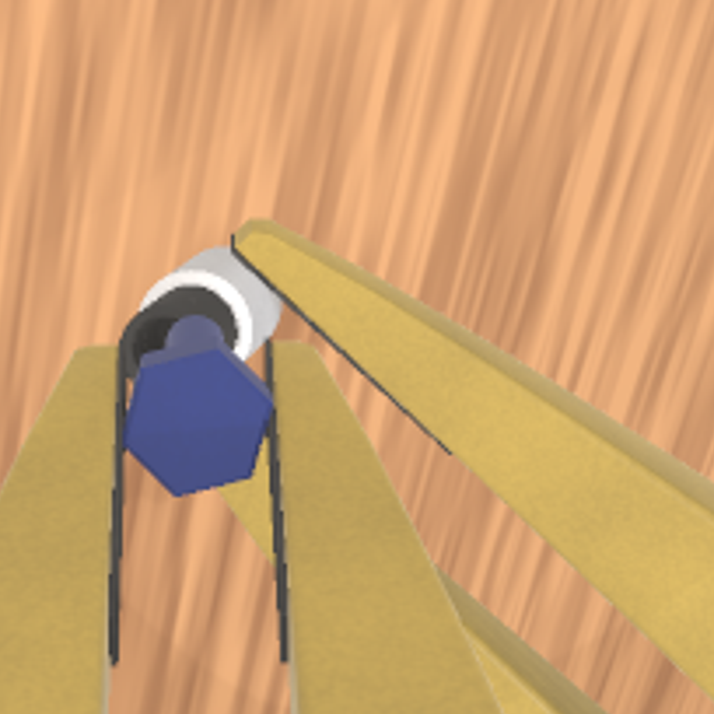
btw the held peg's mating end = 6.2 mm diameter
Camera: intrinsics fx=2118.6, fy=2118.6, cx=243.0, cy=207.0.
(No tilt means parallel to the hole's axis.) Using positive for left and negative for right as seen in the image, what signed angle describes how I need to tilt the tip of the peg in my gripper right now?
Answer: -13.2°
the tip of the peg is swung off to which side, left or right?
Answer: left
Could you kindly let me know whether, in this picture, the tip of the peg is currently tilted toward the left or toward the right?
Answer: The tip is tilted toward the left.
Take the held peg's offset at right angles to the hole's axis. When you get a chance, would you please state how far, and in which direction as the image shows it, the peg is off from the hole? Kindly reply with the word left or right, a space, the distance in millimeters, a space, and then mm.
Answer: right 3.9 mm
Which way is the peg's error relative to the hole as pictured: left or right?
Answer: Right
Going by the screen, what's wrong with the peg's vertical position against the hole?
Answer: It's high
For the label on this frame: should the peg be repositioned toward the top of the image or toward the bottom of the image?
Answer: Bottom
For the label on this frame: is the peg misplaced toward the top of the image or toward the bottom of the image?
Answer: Top
